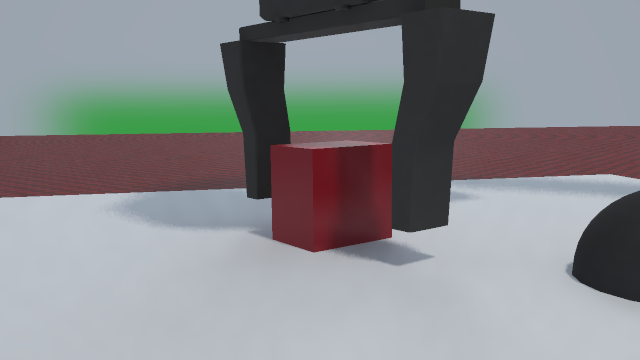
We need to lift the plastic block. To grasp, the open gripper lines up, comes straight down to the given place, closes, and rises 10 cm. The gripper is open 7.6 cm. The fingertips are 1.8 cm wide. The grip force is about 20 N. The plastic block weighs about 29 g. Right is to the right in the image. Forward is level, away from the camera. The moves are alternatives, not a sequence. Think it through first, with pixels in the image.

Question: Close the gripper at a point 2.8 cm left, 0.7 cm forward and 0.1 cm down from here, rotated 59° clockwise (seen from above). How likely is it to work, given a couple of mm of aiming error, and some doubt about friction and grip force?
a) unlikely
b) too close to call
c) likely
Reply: Open fingertips: (207, 229) and (298, 195)
Their height above the table: 1.0 cm
Way in: clear.
The fingers overlap it by 2.5 cm from their tips.
They meet a corner or a slope.
That's too steep for friction to hold.
Answer: a

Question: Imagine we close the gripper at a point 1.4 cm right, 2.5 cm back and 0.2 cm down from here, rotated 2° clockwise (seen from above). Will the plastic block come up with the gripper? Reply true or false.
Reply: Open fingertips: (309, 213) and (469, 251)
Their height above the table: 0.9 cm
Way in: a finger hits the plastic block at (281, 145).
Answer: false

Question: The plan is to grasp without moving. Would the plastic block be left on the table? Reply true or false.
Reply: Open fingertips: (275, 197) and (410, 224)
Their height above the table: 1.1 cm
Way in: clear.
The fingers overlap it by 2.4 cm from their tips.
Width at the pads: 2.5 cm
Once gripped, the pads press on it head-on.
Weight: about 29 g
Center of mass: (331, 191), 0.1 cm horizontally from the middle of where it's gripped
The pads can hold that.
Answer: false
